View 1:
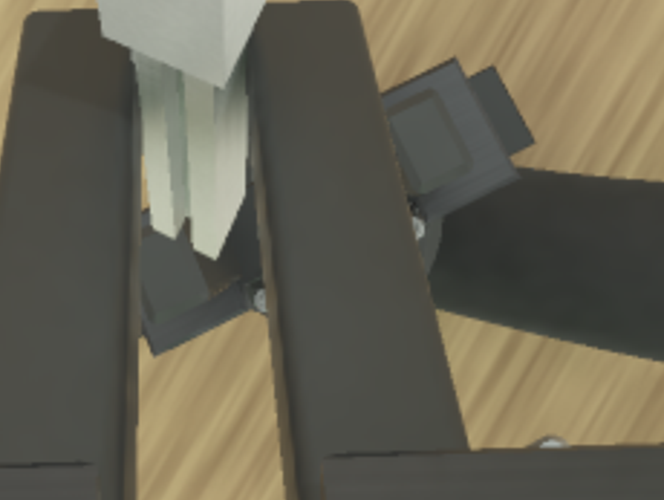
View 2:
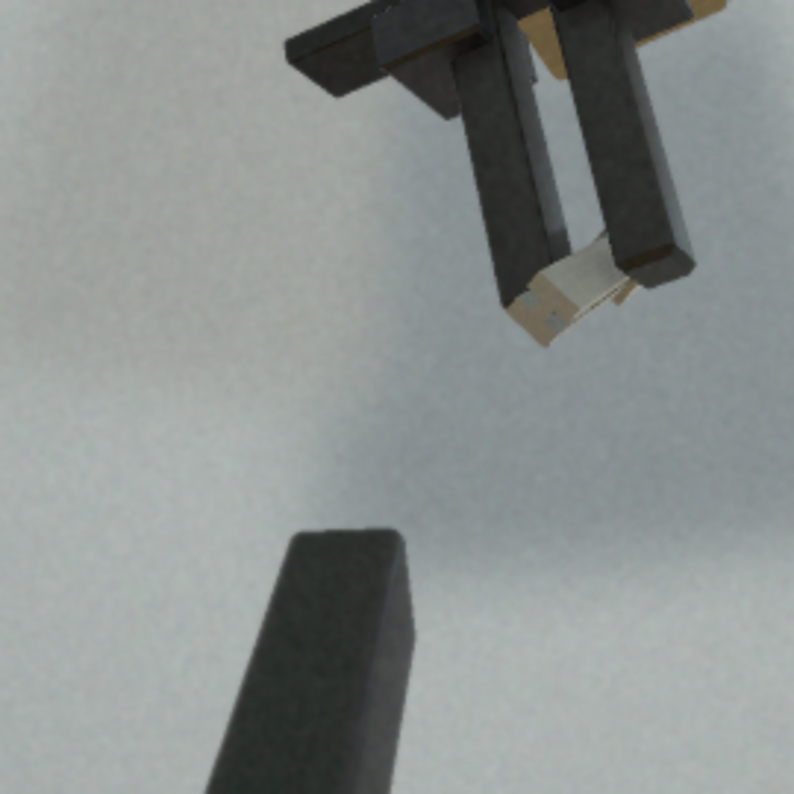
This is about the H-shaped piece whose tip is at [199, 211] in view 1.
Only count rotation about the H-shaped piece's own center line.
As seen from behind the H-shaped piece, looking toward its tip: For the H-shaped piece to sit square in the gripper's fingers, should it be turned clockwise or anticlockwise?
Anticlockwise
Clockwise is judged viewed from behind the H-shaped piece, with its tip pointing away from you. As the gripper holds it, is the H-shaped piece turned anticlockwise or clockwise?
Clockwise
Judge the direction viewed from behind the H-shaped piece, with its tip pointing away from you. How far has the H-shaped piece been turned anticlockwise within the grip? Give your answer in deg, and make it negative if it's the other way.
-28
